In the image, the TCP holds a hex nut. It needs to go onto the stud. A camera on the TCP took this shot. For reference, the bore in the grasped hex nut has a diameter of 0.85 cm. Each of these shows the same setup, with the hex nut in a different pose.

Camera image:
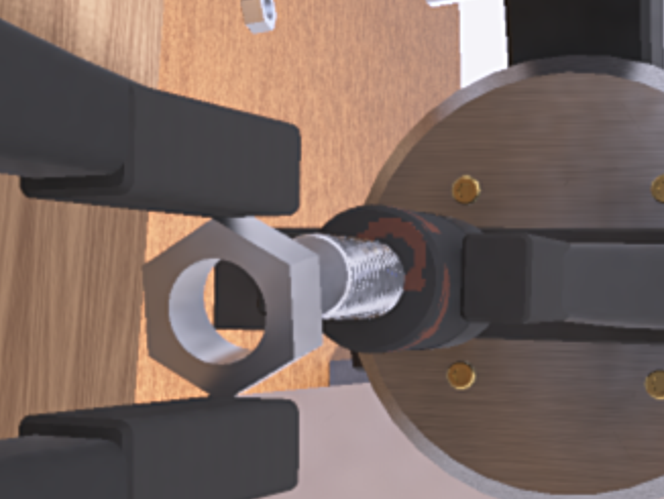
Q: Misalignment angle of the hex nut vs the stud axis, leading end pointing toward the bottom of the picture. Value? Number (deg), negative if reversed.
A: -8
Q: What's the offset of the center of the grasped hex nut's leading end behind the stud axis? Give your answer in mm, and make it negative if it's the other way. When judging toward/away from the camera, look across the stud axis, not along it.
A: 1.4
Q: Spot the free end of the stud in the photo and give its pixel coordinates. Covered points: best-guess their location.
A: (310, 276)
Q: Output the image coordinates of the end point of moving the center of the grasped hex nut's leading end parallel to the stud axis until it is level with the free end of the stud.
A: (295, 299)

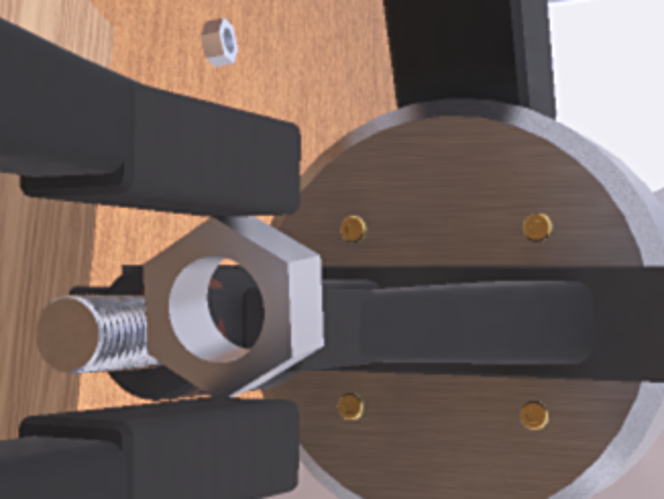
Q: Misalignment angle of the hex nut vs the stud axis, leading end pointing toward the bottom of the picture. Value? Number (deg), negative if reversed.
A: -7
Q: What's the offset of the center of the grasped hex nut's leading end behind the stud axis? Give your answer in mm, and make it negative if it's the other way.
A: -25.1
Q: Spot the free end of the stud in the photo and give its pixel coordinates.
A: (67, 334)
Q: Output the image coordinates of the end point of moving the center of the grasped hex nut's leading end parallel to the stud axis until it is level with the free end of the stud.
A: (302, 300)

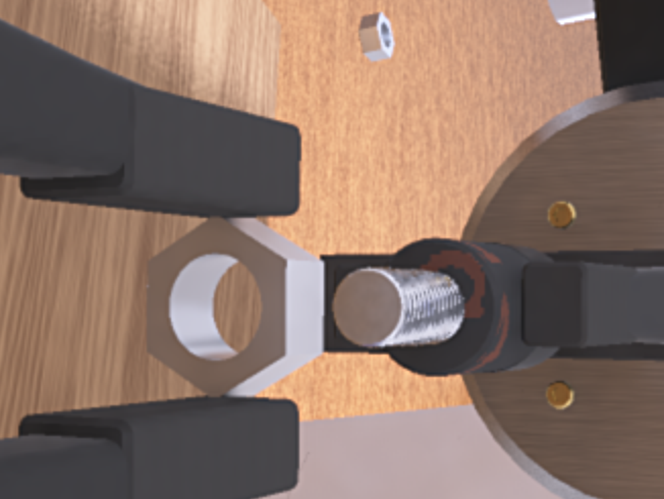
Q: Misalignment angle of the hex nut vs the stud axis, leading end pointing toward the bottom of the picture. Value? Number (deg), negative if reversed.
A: 0
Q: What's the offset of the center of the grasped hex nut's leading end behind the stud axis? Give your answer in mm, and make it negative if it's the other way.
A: 0.0
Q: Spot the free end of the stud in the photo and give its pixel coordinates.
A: (367, 307)
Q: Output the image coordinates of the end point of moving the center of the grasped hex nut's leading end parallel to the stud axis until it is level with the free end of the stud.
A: (367, 307)

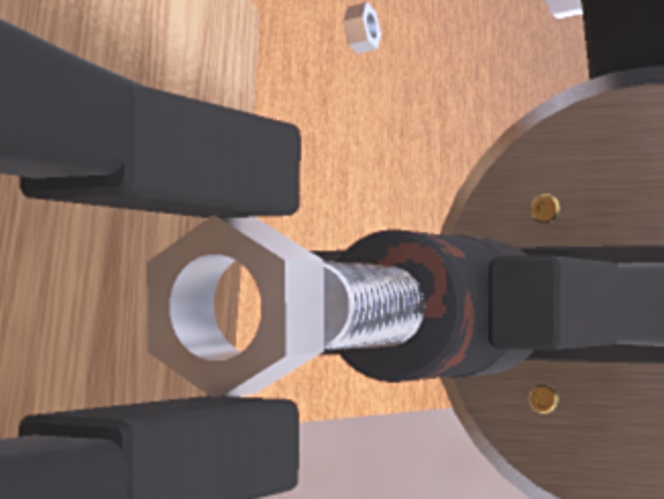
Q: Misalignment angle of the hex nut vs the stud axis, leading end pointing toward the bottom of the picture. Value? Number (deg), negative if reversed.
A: -2
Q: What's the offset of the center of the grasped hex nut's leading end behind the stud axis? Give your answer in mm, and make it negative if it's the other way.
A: 1.3
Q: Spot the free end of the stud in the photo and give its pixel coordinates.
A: (312, 305)
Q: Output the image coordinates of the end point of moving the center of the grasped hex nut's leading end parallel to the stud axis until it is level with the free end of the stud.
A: (298, 305)

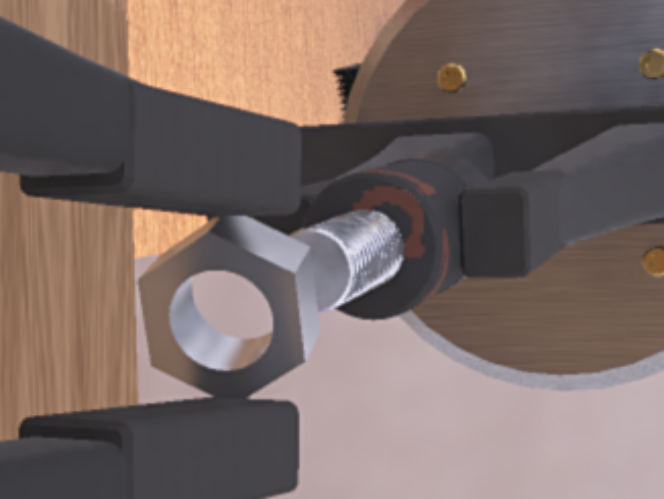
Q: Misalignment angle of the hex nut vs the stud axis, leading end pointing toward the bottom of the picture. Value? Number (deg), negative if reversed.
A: -13
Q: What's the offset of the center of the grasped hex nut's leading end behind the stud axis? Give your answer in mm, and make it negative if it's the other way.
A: 2.0
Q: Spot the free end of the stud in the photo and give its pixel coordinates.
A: (311, 270)
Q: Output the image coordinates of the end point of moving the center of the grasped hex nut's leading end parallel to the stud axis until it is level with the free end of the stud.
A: (290, 272)

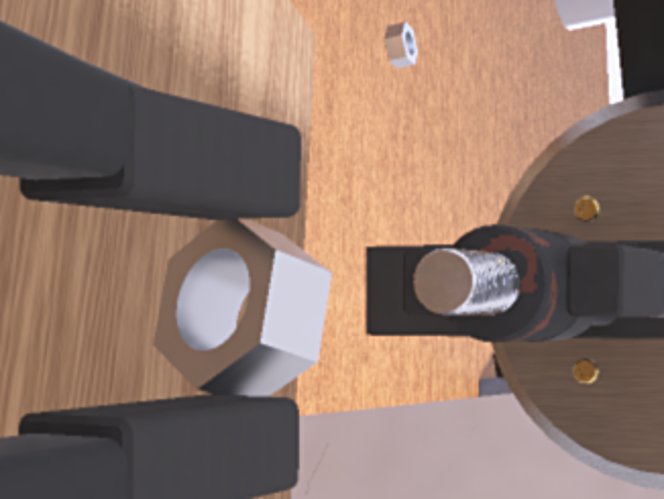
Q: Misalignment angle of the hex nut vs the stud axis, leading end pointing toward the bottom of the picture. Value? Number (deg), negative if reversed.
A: 14
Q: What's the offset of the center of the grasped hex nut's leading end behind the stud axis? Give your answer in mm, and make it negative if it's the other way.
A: -4.9
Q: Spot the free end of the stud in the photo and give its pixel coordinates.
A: (443, 281)
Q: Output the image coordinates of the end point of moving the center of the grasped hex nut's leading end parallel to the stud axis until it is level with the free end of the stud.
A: (482, 316)

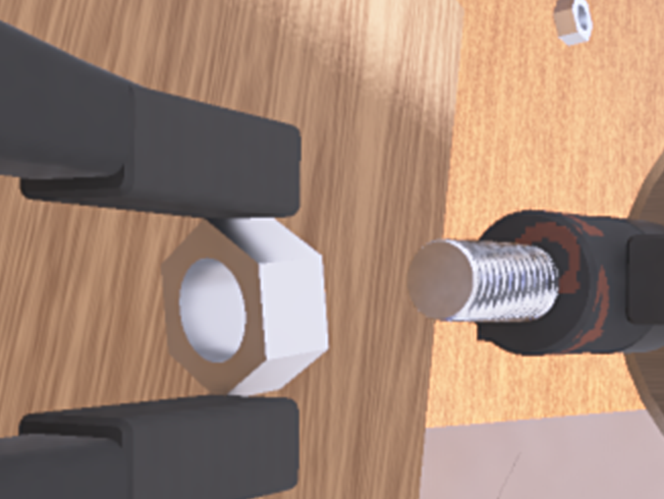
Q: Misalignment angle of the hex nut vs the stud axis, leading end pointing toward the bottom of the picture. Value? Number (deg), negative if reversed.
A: -7
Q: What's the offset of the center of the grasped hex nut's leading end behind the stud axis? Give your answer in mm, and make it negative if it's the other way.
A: 3.2
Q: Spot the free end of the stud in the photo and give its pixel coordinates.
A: (439, 280)
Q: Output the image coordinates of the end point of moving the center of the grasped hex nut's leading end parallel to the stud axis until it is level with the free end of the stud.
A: (410, 302)

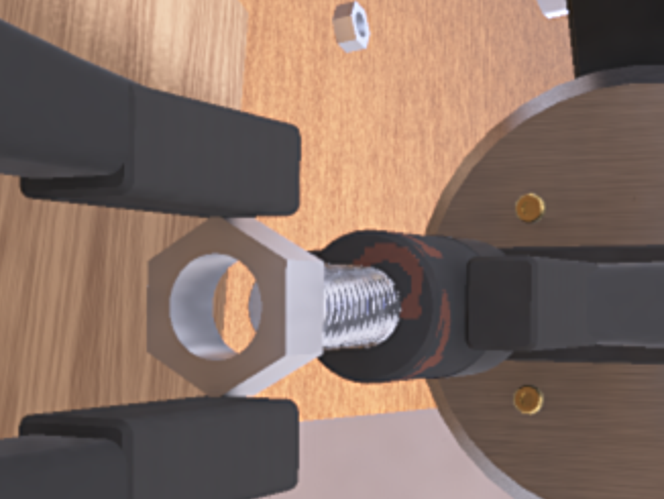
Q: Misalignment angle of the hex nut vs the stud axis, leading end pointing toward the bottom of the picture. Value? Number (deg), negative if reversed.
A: 0
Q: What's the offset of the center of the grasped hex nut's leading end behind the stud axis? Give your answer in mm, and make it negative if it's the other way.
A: 0.0
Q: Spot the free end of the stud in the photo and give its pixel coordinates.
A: (285, 306)
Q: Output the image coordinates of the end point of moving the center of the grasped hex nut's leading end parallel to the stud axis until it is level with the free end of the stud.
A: (285, 307)
